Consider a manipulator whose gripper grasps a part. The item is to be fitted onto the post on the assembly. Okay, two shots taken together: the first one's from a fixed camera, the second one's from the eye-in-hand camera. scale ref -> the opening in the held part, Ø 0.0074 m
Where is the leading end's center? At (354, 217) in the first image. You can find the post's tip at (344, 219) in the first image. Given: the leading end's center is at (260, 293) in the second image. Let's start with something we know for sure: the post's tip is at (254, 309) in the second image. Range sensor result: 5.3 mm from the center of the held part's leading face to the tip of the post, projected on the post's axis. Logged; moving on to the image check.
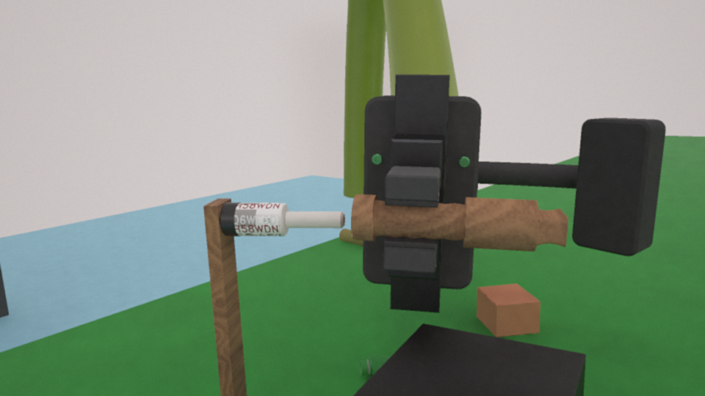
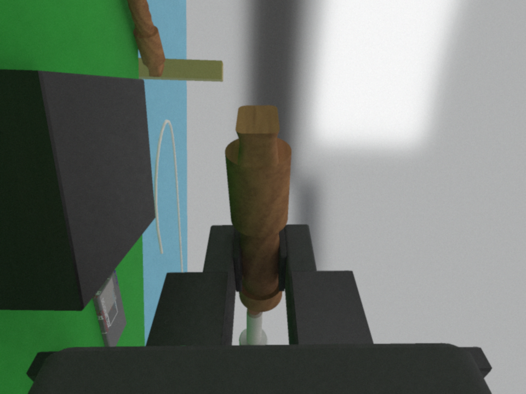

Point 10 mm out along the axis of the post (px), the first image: (368, 220)
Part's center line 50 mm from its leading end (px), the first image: (483, 223)
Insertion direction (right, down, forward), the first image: [-0.99, 0.00, 0.16]
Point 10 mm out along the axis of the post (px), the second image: (255, 295)
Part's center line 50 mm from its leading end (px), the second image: (259, 200)
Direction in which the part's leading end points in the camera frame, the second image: [0.01, 0.79, 0.61]
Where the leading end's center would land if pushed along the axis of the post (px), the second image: (260, 300)
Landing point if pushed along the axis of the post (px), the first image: (341, 216)
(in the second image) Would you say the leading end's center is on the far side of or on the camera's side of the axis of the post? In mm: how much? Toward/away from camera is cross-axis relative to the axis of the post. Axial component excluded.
Far side, 4.5 mm
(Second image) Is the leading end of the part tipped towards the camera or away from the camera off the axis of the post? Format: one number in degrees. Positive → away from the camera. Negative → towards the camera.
-1
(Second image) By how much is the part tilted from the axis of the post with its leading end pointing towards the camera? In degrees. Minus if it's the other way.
1
